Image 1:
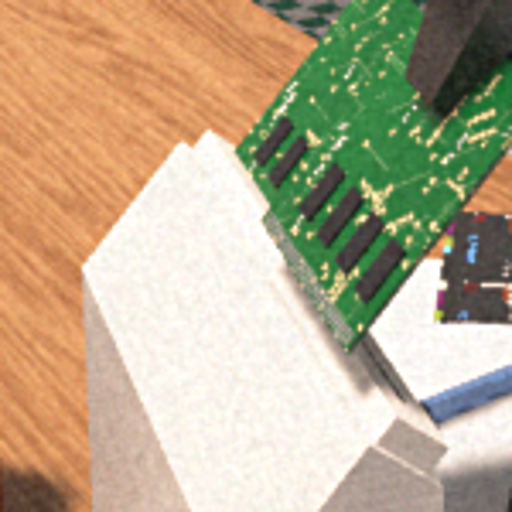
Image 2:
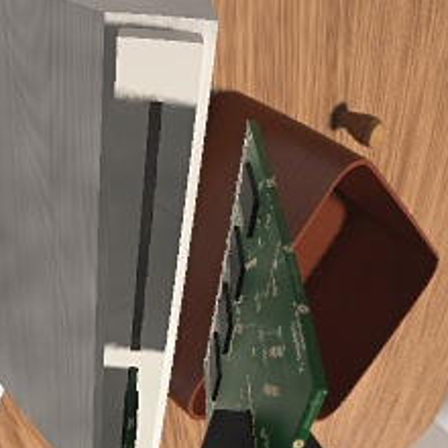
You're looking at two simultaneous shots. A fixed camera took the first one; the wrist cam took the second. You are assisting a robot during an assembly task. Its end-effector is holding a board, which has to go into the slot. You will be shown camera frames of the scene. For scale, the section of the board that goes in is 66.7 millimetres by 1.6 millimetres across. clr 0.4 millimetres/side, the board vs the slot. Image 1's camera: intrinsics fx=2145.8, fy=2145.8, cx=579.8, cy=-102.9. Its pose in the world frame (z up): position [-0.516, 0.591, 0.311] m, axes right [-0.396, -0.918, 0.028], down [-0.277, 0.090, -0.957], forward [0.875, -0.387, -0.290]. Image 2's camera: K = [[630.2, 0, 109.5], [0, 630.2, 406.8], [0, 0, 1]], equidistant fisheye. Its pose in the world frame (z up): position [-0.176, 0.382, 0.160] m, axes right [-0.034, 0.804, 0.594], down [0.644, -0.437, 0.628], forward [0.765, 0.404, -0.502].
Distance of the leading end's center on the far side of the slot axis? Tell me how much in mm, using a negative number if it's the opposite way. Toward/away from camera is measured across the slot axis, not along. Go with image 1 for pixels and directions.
-9
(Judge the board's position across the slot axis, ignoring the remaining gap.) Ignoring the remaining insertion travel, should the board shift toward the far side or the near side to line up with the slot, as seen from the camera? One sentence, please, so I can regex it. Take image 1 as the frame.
It should shift toward the far side.
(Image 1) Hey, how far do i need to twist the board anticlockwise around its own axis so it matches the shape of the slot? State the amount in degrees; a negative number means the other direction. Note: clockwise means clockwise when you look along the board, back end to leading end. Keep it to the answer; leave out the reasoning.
-0.3
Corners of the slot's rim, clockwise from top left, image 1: (309, 266), (317, 270), (407, 404), (398, 399)
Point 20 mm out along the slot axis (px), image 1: (409, 261)
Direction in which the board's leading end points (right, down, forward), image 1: [-0.61, 0.79, -0.03]
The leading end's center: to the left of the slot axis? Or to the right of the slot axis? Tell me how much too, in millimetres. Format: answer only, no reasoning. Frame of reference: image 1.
Left, 16 mm
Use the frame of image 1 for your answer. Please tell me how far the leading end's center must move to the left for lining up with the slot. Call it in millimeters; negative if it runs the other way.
-16
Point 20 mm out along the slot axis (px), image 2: (142, 301)
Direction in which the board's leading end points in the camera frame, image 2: [0.07, -0.76, 0.64]
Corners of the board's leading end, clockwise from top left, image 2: (246, 125), (255, 126), (210, 360), (204, 360)
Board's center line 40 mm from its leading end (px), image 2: (242, 395)
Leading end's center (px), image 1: (301, 284)
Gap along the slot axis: 3 mm
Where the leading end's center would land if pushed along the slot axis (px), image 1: (294, 293)
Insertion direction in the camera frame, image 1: [-0.61, 0.79, -0.03]
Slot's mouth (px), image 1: (355, 331)
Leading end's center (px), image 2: (227, 258)
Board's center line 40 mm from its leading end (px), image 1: (412, 142)
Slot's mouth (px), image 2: (144, 243)
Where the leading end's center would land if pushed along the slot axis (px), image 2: (226, 251)
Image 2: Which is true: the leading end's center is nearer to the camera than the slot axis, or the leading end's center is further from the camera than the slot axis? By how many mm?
Further, 3 mm
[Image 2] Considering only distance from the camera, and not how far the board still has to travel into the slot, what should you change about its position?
Move it closer to the camera
